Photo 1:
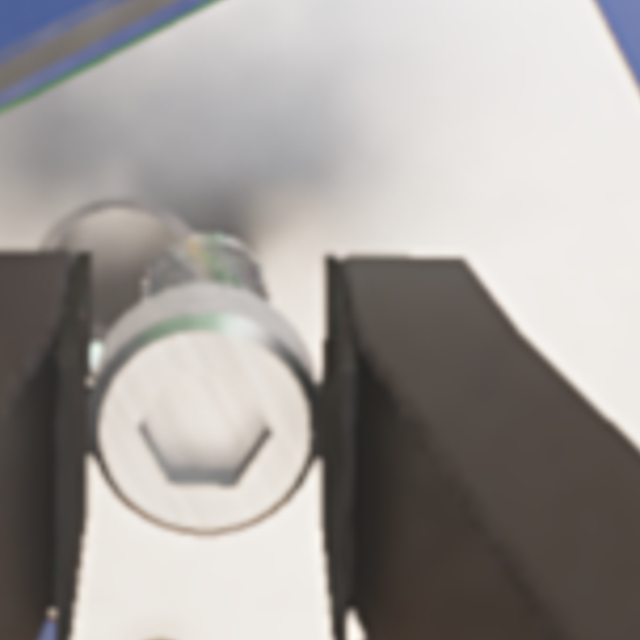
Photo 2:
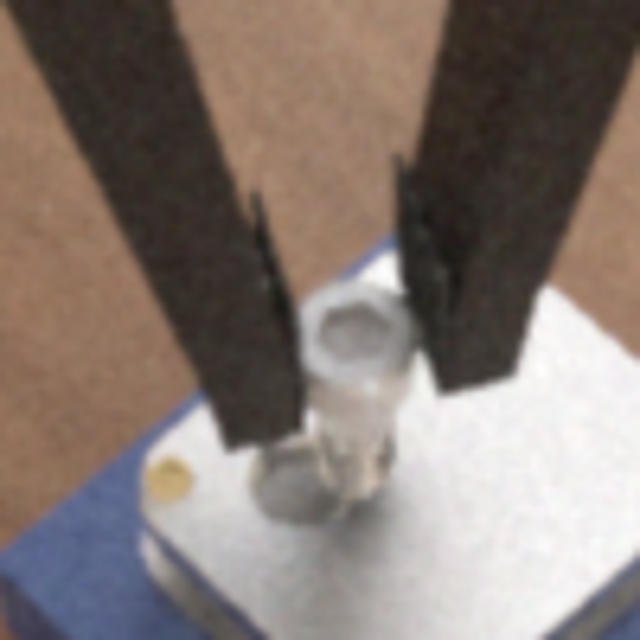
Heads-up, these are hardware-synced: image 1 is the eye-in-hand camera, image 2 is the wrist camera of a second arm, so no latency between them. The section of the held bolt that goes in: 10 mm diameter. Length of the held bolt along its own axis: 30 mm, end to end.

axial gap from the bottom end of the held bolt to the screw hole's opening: 1.2 mm

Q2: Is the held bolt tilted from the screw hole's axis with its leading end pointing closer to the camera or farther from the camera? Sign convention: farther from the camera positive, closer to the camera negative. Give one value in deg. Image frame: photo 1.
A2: 1
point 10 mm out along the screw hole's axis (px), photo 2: [304, 439]
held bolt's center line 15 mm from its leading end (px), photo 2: [354, 400]
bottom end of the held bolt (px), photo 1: [206, 293]
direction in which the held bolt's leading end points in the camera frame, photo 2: [0.06, 0.38, 0.92]
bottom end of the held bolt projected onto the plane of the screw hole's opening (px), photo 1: [206, 288]

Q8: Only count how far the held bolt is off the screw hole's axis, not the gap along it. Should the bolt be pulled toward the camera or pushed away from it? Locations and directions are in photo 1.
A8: pulled

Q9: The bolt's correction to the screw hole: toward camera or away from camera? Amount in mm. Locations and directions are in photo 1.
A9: Toward camera, 0.7 mm.
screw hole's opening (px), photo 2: [303, 479]
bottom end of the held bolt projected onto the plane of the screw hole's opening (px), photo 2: [355, 469]

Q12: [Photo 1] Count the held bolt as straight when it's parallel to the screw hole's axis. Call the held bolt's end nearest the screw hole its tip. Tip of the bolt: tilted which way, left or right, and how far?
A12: 2° to the right

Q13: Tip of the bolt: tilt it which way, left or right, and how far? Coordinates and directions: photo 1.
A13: 2° to the left
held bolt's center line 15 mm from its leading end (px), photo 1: [206, 356]
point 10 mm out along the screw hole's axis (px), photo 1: [119, 327]
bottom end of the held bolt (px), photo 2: [355, 464]
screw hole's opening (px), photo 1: [119, 284]
